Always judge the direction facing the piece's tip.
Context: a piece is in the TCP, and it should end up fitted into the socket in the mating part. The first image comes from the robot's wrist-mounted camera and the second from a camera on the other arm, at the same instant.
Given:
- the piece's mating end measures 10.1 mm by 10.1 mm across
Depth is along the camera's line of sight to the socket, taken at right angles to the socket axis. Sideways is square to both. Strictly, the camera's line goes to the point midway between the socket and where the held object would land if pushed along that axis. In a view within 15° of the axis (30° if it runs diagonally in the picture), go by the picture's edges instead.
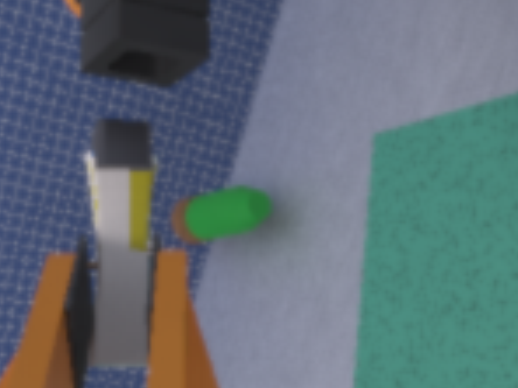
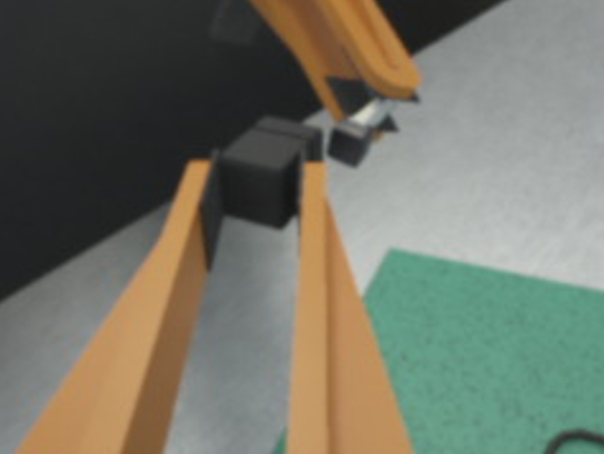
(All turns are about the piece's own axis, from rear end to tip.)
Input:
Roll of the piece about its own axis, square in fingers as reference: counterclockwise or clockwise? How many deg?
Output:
Counterclockwise, 15°

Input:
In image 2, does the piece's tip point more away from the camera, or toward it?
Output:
Toward

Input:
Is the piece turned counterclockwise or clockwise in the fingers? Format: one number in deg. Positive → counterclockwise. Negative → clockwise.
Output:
15
